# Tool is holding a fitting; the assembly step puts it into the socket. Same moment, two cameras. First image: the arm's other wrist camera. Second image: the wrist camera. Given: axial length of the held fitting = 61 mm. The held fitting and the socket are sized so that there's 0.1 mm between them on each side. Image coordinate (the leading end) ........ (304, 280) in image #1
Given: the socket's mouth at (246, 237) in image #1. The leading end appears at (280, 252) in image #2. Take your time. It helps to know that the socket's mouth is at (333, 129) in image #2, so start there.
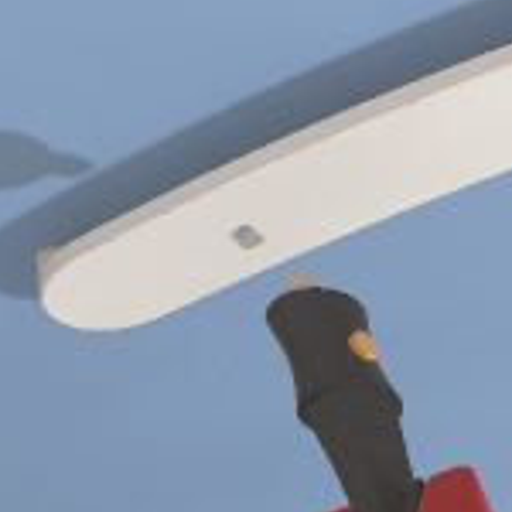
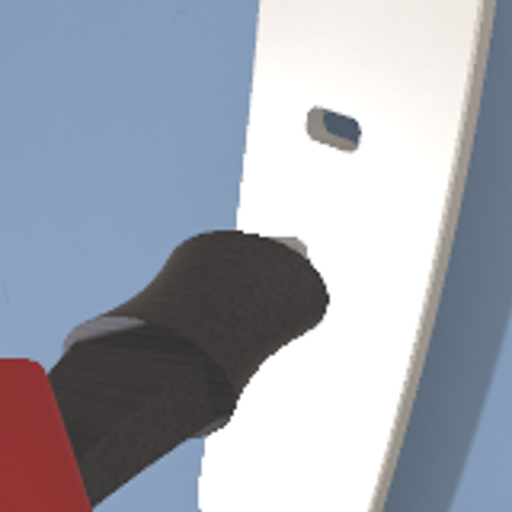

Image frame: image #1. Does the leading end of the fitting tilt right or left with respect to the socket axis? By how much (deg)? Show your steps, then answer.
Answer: Leading end at (304, 280)
30 mm back along its center line: (365, 447)
If it were straight, that would be at (350, 467)
The difference has a component of 18.1 px right
At about 7.34 px/mm, that's 18.1 / 7.34 = 2.5 mm
Its rear end leans asin(2.5 / 30) = 5° that way, so its leading end points left
So: left, 5°

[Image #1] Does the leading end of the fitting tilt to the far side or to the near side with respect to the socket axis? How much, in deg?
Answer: far side, 10°

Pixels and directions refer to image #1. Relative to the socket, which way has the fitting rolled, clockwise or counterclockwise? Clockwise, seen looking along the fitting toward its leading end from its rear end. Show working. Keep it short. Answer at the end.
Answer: Across its leading end, its midline runs from (295, 288) to (313, 273)
Matched to the socket, that would run from (293, 287) to (315, 274)
So it's rolled about 18° counterclockwise
So: counterclockwise

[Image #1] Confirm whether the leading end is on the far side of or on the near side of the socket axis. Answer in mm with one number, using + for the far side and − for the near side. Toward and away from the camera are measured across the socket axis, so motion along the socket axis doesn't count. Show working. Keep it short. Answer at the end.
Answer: Image #1: leading end at (304, 280), socket at (246, 237)
Image #2: leading end at (280, 252), socket at (333, 129)
Let g be the gap along the axis, d the offset away from image #1's camera, and s the offset to the right in image #1
s ≈ 7.1 mm
In image #1 it looks 8.2 mm out along the axis: 0.85 g + 0.52 d - 0.01 s = 8.2
In image #2 it looks 9.6 mm across the axis (down is positive): -0.8 d + 0.59 s = 9.6
Solving: g = 13.9 mm, d = -6.8 mm
So: -6.8

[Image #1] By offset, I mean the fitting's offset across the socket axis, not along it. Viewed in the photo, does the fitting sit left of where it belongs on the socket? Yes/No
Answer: No

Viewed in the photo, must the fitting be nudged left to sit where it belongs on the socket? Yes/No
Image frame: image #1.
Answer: Yes
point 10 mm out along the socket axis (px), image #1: (258, 291)
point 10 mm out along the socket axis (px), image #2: (281, 149)
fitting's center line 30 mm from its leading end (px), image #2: (98, 419)
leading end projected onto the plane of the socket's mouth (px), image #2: (351, 215)
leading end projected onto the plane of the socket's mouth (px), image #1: (286, 205)
